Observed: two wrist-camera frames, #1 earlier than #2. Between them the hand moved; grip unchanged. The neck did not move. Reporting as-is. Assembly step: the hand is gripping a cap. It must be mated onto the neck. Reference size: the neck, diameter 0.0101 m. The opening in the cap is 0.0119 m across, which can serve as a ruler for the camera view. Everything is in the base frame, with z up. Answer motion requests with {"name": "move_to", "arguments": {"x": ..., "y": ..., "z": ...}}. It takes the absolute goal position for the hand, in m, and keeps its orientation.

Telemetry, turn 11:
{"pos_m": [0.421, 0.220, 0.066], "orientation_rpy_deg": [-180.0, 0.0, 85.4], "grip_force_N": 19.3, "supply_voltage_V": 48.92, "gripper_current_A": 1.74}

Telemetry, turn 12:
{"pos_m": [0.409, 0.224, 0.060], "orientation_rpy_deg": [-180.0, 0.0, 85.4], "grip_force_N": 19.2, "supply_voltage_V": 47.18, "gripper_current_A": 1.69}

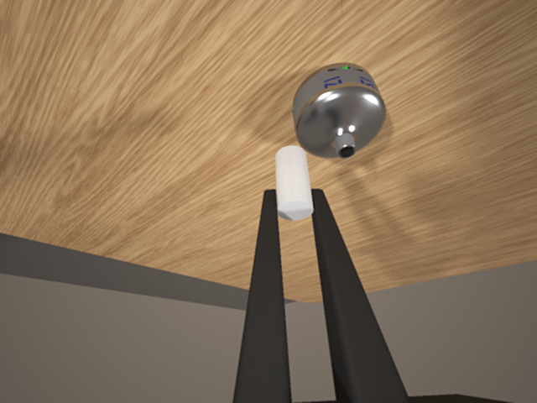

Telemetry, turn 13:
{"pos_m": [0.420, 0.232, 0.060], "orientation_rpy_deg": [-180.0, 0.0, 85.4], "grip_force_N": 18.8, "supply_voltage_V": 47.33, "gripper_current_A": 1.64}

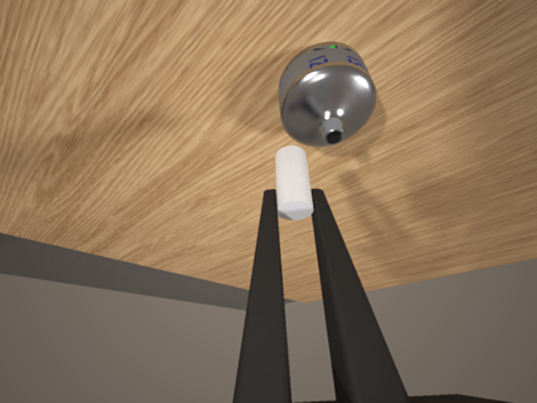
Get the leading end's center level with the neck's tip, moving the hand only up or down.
{"name": "move_to", "arguments": {"x": 0.420, "y": 0.232, "z": 0.048}}
